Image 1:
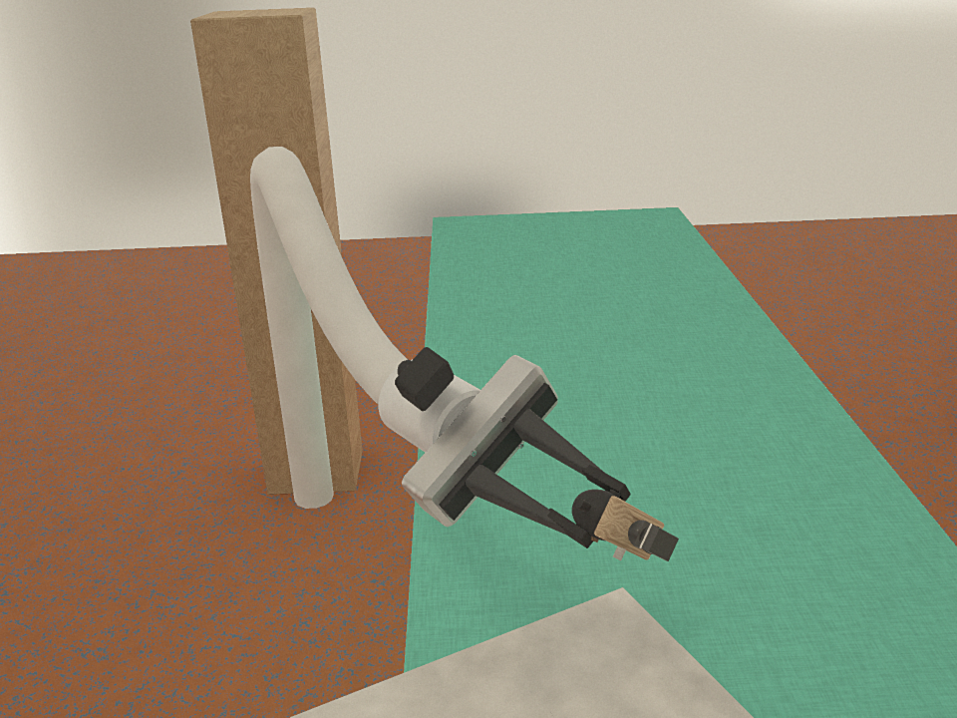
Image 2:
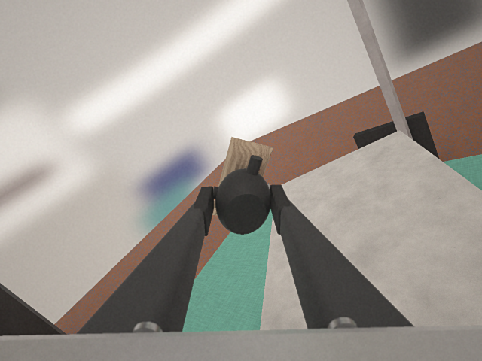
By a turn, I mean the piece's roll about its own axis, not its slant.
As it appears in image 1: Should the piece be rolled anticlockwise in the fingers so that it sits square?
No
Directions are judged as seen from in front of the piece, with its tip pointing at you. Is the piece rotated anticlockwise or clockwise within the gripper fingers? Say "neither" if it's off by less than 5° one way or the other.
Anticlockwise
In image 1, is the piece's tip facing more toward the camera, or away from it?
Toward
